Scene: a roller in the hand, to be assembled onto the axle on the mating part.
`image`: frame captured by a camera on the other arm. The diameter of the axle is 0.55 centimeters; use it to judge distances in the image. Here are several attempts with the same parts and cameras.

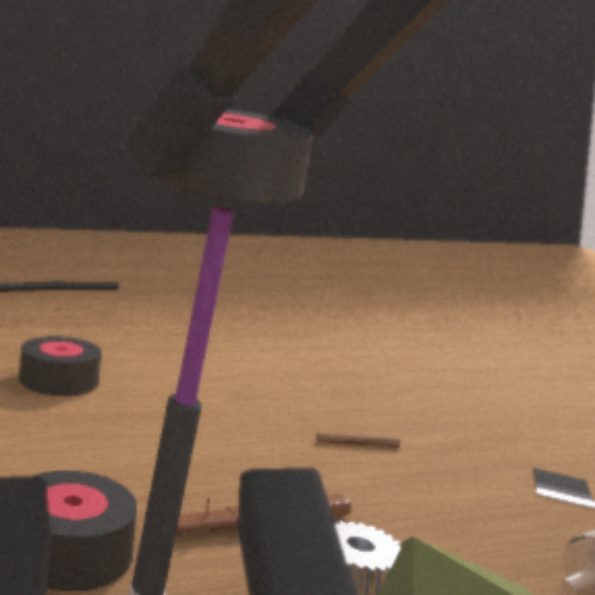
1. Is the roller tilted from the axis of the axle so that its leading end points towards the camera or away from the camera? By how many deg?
3° away
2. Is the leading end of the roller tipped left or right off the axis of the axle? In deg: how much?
2° right

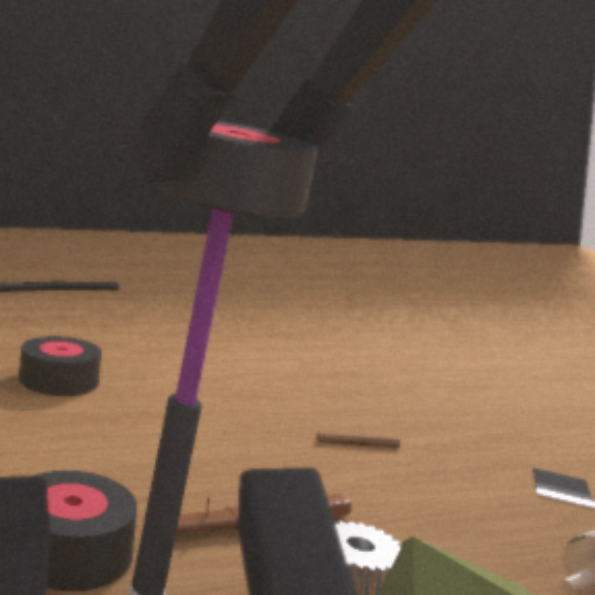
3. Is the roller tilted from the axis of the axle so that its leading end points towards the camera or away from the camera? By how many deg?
0°
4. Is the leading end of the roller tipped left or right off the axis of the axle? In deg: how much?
0°

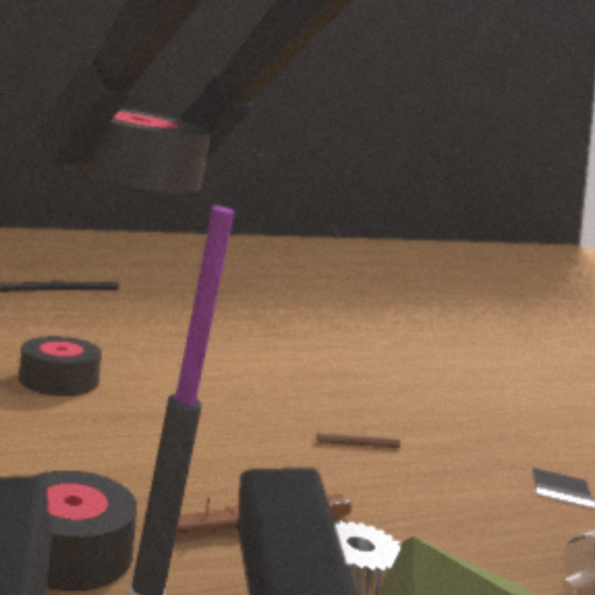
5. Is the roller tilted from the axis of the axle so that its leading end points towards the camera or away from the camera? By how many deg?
0°
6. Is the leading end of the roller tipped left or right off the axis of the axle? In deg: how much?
0°

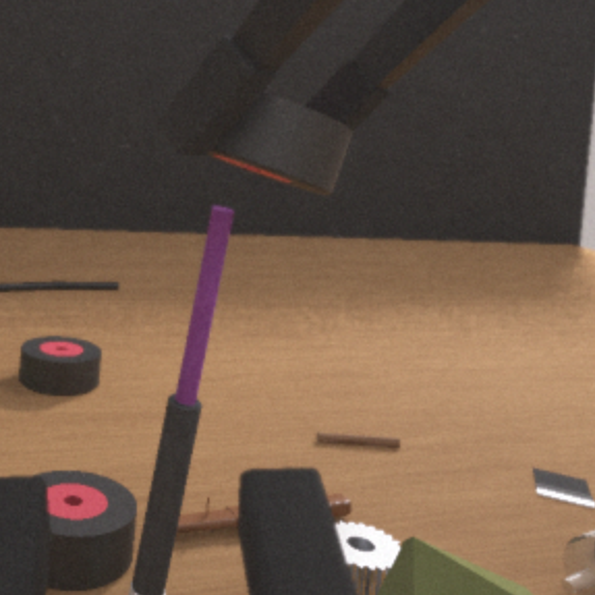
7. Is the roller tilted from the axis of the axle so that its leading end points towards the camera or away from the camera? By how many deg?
11° towards
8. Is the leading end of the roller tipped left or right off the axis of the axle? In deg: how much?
8° left
